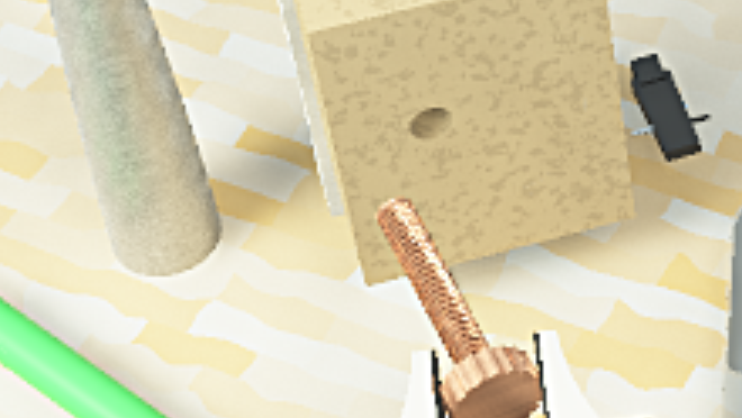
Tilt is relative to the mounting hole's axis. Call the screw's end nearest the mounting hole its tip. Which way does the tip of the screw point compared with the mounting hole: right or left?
Left
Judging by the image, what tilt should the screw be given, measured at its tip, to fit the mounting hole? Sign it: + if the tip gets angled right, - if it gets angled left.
9°
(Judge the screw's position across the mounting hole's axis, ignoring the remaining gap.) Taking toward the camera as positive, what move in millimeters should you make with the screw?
-10.1 mm
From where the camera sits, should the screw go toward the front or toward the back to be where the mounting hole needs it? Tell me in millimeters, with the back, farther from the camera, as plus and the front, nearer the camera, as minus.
+10.1 mm
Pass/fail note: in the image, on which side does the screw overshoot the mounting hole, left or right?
Left
